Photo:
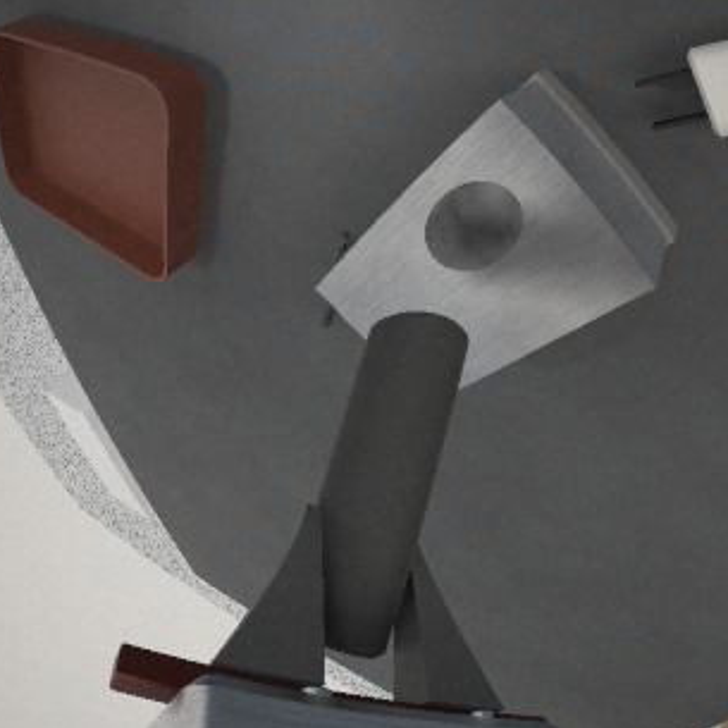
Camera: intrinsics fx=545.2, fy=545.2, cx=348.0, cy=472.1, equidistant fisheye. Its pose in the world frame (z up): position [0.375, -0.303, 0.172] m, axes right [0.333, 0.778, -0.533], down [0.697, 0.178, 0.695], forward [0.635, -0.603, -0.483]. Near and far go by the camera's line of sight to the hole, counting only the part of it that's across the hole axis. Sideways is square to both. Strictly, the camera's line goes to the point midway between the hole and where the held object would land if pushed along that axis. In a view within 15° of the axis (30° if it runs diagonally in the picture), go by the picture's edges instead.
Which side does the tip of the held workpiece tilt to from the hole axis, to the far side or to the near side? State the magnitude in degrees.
17 degrees to the near side
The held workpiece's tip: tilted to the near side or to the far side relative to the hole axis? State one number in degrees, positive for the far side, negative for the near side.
-17
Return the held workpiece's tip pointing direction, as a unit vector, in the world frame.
[-0.47, -0.04, -0.88]
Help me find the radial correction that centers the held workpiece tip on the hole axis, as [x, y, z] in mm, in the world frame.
[-17.2, 7.3, 0.0]
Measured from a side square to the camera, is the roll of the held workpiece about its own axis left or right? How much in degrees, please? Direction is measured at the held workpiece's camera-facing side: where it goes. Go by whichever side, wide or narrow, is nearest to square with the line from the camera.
24 degrees right
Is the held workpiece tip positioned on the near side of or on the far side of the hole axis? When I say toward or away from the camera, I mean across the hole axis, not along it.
Far side
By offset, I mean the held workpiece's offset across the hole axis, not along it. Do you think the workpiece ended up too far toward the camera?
No
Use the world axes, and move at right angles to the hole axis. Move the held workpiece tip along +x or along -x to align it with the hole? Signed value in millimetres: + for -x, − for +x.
17
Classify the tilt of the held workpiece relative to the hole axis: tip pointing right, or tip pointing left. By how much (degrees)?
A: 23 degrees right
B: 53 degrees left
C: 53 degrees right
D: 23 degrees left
D
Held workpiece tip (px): (418, 335)
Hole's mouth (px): (471, 228)
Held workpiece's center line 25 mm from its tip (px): (392, 426)
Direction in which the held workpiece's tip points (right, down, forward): [0.28, -0.95, 0.16]
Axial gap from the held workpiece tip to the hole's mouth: 29 mm
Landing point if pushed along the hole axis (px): (462, 283)
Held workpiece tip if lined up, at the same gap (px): (424, 276)
